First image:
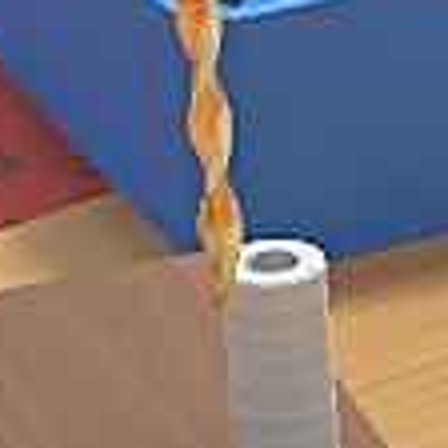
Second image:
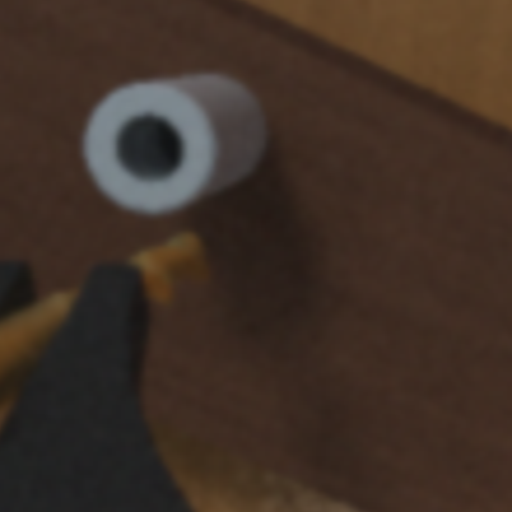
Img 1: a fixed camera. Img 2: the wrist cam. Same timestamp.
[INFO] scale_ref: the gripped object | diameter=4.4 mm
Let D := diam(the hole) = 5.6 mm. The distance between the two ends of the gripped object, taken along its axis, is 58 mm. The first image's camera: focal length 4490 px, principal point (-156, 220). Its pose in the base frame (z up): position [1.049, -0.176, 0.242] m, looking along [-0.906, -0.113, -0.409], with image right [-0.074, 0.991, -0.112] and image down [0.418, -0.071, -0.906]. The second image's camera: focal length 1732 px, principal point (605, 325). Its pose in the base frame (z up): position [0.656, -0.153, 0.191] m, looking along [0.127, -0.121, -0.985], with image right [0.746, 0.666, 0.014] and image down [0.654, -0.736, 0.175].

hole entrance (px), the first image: (272, 260)
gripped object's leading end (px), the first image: (227, 297)
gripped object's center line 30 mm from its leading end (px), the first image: (198, 16)
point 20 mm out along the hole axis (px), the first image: (257, 78)
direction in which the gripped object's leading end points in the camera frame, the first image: [0.13, 0.91, 0.39]
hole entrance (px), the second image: (149, 149)
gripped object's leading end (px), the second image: (193, 257)
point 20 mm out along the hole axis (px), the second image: (80, 170)
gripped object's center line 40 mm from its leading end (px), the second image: (29, 348)
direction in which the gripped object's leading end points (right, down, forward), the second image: [0.01, -0.18, 0.98]
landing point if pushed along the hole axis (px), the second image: (193, 257)
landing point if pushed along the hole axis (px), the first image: (227, 299)
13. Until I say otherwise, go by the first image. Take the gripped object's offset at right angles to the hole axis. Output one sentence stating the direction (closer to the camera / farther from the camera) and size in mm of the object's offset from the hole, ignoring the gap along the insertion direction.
The object is 8 mm closer to the camera.
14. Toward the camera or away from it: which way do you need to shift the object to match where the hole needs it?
Away
